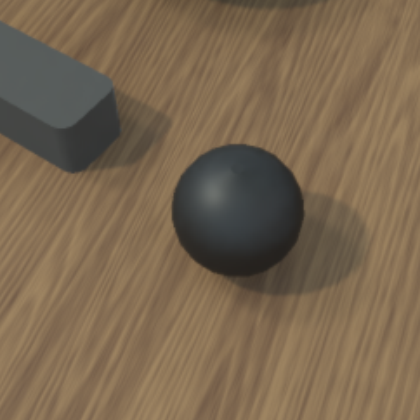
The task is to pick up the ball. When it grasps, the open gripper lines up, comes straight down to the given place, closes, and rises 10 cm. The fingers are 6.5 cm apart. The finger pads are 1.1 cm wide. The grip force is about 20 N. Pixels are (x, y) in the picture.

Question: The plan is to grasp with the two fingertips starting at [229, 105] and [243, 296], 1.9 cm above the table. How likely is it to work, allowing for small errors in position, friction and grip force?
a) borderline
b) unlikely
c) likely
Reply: c
